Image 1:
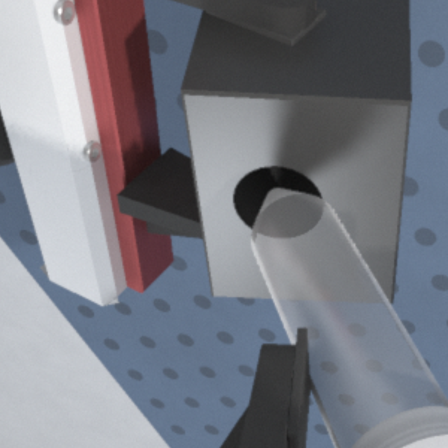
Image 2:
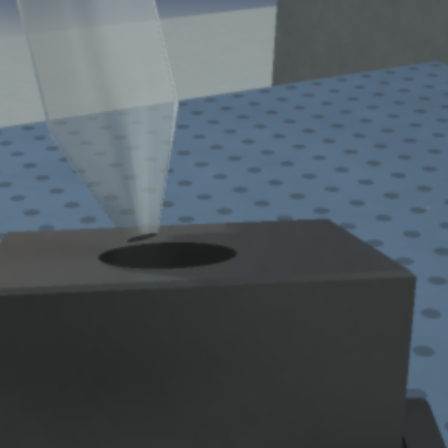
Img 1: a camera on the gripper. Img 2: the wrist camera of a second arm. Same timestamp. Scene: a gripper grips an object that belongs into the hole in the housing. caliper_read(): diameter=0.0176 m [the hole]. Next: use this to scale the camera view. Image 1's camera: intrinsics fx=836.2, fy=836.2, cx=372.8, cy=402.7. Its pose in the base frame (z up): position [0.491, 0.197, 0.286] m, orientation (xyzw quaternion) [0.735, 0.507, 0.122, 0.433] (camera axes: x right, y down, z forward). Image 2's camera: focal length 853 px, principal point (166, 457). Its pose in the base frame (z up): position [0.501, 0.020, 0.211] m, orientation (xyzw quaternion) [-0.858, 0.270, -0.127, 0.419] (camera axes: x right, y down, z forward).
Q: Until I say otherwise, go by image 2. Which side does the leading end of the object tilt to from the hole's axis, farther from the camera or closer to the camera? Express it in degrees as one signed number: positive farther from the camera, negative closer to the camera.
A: -19
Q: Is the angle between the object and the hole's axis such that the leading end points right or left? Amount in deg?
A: Right, 11 degrees
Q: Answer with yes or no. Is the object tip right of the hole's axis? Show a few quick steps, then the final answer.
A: Leading end at (142, 237), hole at (167, 254)
Gap along the axis ≈ 2.2 mm
Pushed straight in, it lands at (142, 255)
Its miss has a component of 24.7 px left
Scale that way ≈ 7.91 px/mm
Offset = 24.7 / 7.91 = 3.1 mm
So: No
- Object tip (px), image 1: (277, 198)
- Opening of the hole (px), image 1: (278, 203)
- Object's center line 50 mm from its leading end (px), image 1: (355, 354)
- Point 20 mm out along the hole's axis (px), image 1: (268, 275)
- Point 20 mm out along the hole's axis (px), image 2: (162, 82)
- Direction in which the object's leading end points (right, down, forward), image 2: [0.23, 0.97, 0.09]
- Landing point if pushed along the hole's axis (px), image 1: (278, 190)
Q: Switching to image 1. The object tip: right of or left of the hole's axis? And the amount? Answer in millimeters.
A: Left, 0.4 mm
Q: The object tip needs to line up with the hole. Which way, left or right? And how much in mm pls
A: Right, 0.4 mm
